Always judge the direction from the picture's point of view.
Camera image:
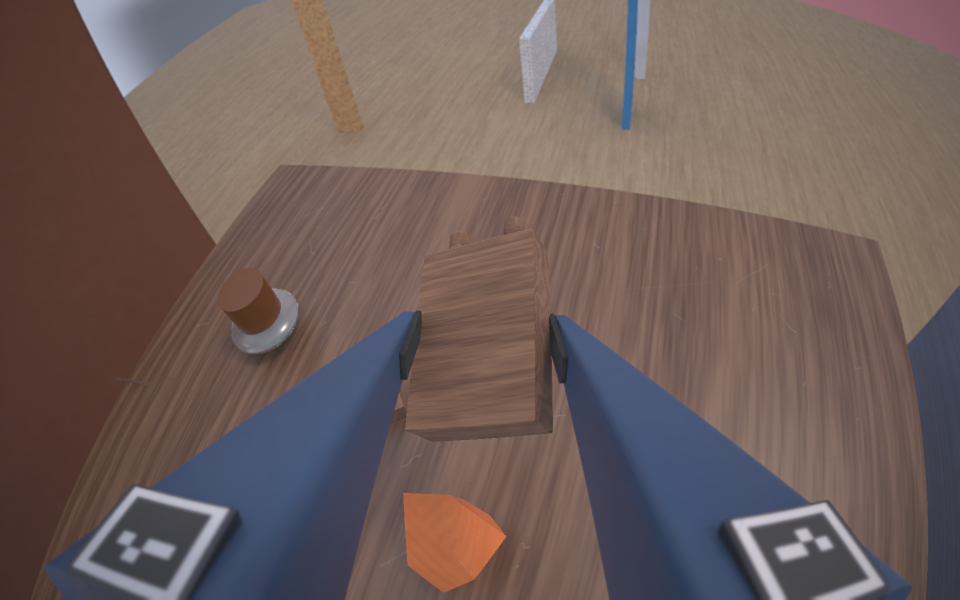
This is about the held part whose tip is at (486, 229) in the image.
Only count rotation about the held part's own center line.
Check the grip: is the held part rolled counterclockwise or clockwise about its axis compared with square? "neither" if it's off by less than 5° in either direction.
Counterclockwise
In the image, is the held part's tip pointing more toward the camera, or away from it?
Away
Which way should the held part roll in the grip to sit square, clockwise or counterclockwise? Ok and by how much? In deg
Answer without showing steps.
Clockwise, 26°
